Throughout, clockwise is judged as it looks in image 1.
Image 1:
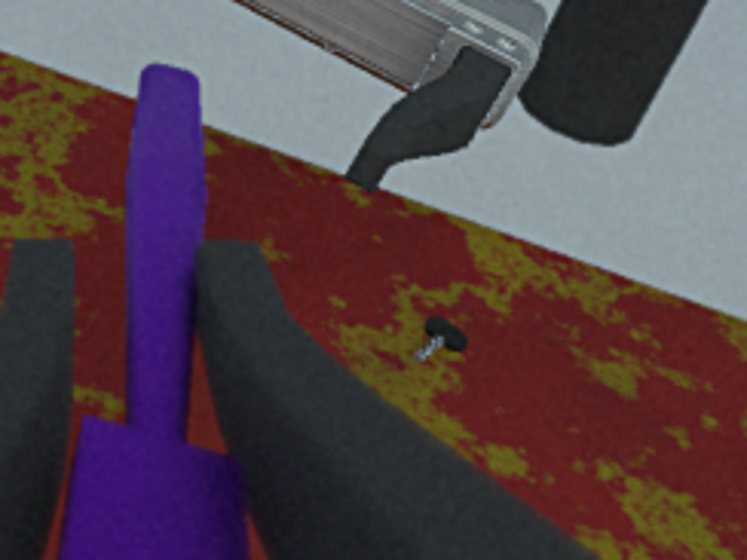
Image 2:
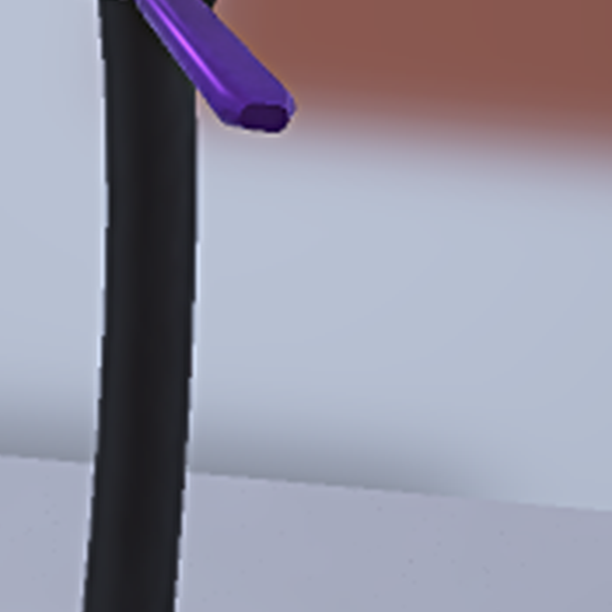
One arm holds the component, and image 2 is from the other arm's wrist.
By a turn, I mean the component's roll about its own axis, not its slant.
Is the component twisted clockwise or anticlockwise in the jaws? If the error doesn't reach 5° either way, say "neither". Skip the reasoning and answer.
Clockwise
